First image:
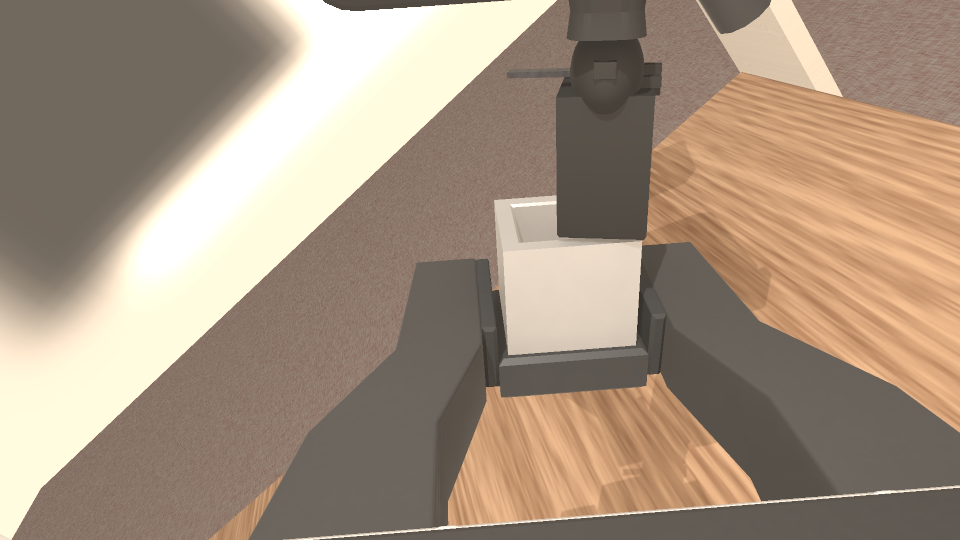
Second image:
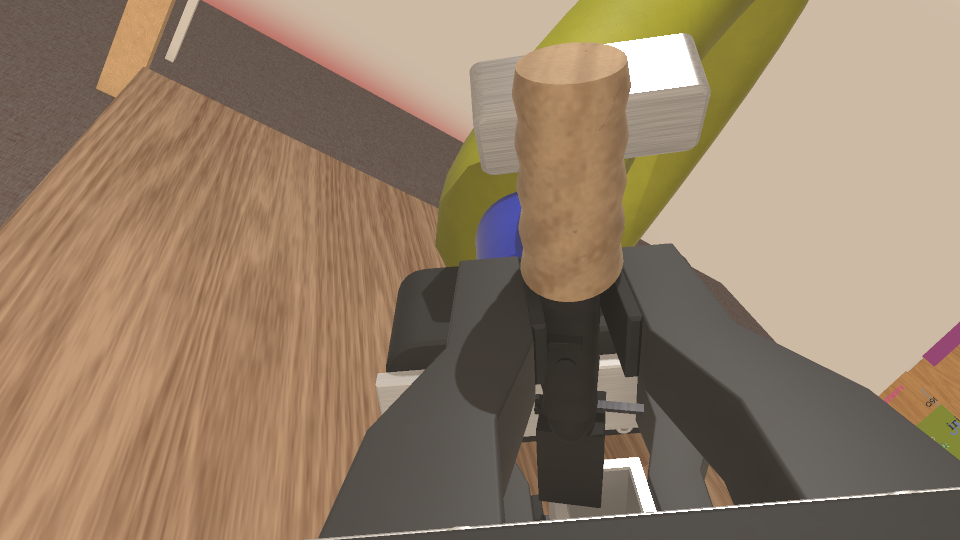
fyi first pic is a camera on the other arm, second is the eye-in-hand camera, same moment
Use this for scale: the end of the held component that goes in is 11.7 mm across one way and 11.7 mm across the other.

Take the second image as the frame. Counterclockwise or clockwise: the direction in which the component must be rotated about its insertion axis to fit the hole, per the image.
counterclockwise

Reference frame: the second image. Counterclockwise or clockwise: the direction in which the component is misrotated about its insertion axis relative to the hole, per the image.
clockwise

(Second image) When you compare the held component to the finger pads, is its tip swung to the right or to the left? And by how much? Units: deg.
0 degrees

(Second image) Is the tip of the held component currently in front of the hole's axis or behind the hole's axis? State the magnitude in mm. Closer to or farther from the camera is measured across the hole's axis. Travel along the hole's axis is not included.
2.8 mm behind

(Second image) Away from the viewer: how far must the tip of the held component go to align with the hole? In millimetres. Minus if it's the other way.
-2.8

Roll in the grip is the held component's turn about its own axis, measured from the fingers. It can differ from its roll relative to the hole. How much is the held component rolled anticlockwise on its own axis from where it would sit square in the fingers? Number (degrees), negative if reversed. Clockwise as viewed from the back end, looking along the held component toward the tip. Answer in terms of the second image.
-14
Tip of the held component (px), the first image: (602, 221)
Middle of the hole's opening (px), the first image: (561, 218)
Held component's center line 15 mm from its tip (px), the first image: (605, 115)
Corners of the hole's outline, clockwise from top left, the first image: (512, 205), (597, 198), (617, 234), (521, 241)
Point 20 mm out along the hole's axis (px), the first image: (561, 79)
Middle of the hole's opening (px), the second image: (602, 498)
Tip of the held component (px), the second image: (572, 481)
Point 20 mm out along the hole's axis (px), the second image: (604, 421)
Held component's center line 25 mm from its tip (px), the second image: (572, 384)
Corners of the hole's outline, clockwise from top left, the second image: (562, 473), (628, 468), (645, 524), (573, 530)
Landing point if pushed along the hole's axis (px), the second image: (572, 484)
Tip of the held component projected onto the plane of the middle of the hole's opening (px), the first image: (602, 226)

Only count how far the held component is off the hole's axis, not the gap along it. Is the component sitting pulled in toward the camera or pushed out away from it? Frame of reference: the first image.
Pulled in toward the camera, 2.8 mm.

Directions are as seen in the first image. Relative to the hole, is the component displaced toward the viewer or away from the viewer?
Toward the viewer
